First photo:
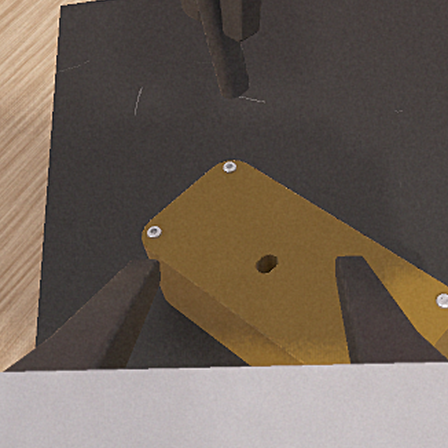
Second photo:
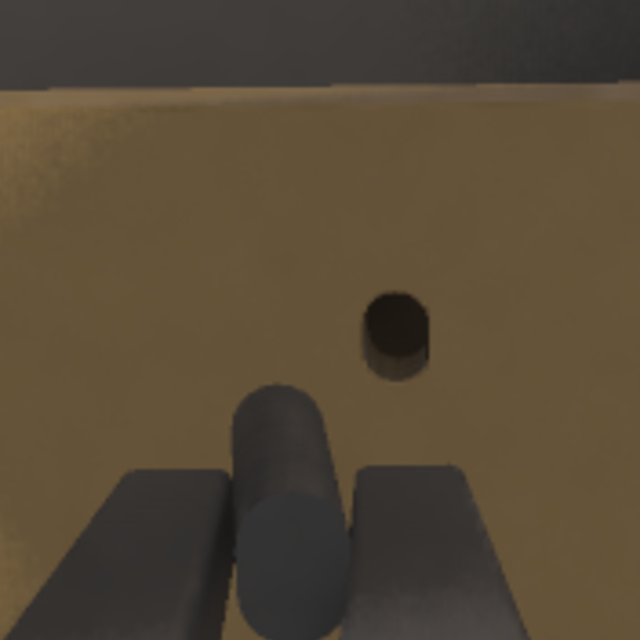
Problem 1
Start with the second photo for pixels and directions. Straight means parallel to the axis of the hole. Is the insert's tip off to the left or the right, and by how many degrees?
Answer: The left, 4°
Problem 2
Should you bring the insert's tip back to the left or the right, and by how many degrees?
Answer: The right, 4°
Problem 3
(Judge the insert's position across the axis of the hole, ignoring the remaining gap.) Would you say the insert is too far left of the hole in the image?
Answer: Yes
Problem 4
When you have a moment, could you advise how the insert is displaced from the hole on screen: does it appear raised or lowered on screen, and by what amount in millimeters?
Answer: Raised, 3.6 mm
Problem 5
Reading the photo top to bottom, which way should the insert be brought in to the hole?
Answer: Toward the bottom
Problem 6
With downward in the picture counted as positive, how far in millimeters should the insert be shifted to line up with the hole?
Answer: +3.6 mm
